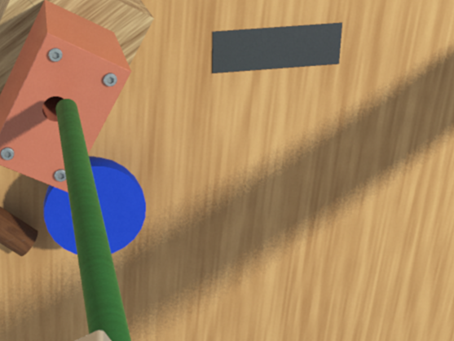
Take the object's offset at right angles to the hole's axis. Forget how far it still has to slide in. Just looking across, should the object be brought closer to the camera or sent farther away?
farther away
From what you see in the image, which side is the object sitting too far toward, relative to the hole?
The right
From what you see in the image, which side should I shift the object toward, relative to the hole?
The left
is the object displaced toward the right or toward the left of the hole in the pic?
toward the right
